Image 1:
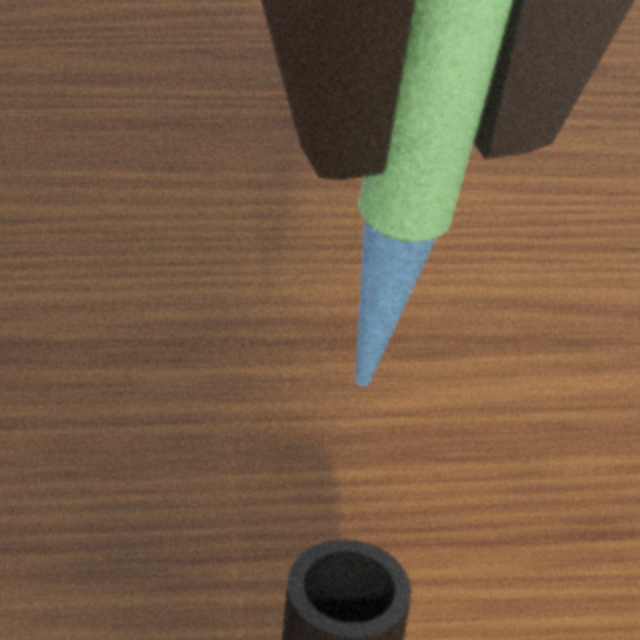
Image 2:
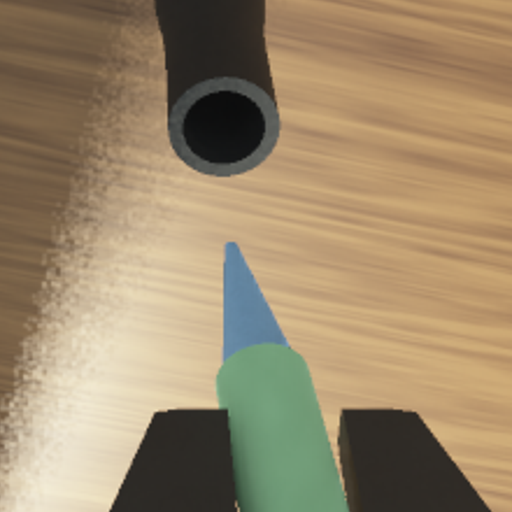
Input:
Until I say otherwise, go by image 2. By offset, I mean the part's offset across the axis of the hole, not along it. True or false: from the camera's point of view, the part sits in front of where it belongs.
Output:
True
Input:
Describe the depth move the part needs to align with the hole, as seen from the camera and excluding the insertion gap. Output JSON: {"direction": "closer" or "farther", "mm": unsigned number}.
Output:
{"direction": "farther", "mm": 2.0}
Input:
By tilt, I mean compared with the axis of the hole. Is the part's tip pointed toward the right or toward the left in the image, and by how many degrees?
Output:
Toward the left, 4°
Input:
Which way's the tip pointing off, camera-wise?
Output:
Toward the camera.
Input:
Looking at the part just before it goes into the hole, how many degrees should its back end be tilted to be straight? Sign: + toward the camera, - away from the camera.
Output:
+3°
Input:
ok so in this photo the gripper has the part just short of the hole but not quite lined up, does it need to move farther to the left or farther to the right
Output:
farther to the right
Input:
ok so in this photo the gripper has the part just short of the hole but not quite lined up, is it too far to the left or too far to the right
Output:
too far to the left
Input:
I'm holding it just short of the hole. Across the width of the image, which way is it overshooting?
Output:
To the left.
